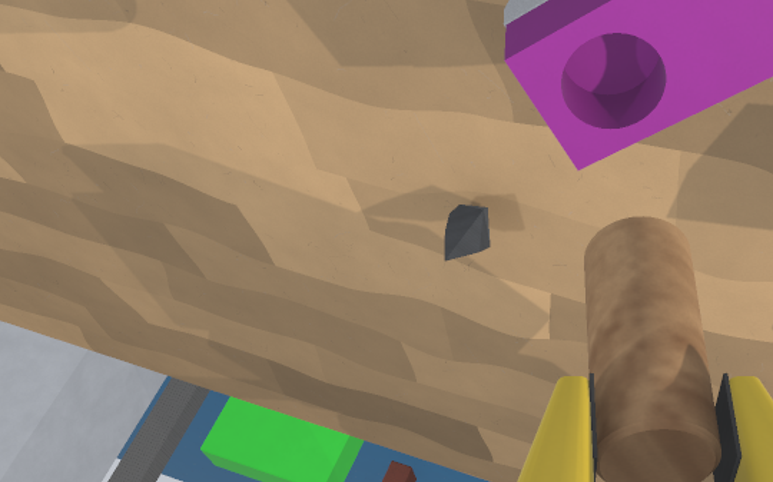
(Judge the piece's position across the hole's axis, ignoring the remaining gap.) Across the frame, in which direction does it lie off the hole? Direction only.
right

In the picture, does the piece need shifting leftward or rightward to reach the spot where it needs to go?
It needs shifting leftward.
